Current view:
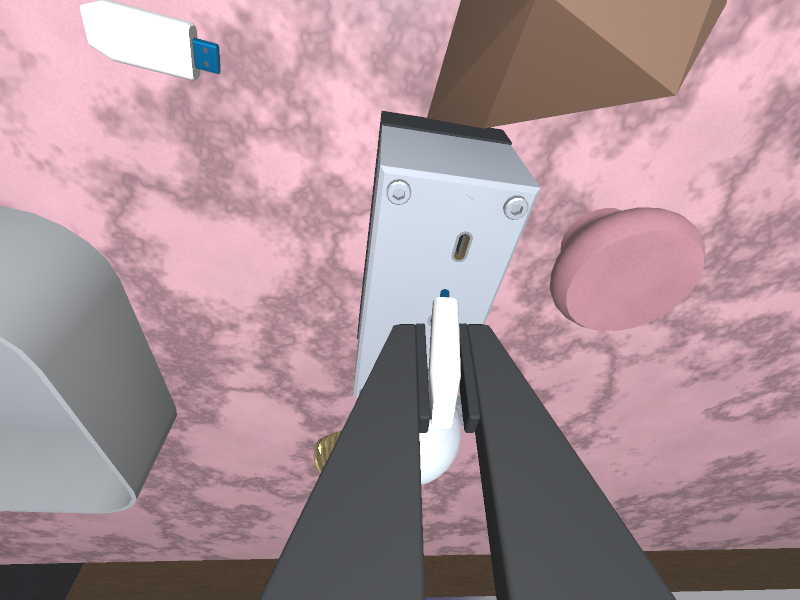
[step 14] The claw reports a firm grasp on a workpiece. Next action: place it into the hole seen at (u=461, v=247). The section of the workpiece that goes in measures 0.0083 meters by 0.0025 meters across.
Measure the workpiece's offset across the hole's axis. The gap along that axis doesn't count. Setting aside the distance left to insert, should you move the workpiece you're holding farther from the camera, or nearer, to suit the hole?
Nearer
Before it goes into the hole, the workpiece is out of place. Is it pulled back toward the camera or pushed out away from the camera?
Pushed out
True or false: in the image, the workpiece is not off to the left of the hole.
False
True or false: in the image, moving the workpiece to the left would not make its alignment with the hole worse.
False
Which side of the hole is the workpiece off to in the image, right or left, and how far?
Left, 8 mm
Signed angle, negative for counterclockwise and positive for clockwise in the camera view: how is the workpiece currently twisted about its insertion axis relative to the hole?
-9°
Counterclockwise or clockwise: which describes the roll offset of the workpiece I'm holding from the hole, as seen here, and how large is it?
Counterclockwise, 9°.
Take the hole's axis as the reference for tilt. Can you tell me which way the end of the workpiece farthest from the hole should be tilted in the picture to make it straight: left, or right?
Right
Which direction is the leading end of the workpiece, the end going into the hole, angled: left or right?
right
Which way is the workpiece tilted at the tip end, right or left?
Right
